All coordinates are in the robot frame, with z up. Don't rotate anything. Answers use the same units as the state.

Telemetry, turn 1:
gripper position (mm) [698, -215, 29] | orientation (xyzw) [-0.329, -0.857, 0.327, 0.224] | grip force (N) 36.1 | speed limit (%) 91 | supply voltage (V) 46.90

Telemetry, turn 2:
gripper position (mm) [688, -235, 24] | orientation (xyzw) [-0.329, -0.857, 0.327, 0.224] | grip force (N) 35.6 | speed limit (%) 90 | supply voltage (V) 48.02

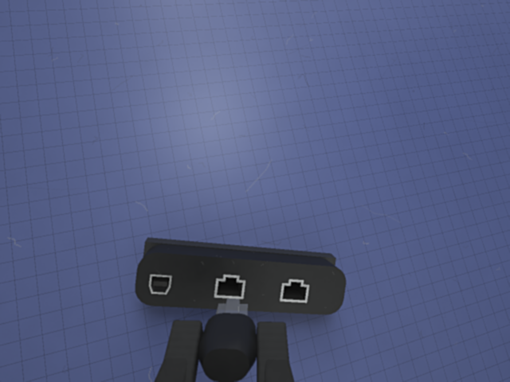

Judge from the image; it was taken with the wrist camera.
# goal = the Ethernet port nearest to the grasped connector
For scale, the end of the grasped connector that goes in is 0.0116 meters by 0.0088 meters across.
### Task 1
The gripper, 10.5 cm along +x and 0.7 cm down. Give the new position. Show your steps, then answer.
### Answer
Now at [688, -235, 24]
Move by [105, 0, -7]
x: 688 + 105 = 793
y: -235 + 0 = -235
z: 24 - 7 = 17
Final answer: [793, -235, 17]

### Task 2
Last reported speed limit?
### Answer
90%

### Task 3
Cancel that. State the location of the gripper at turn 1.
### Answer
[698, -215, 29]
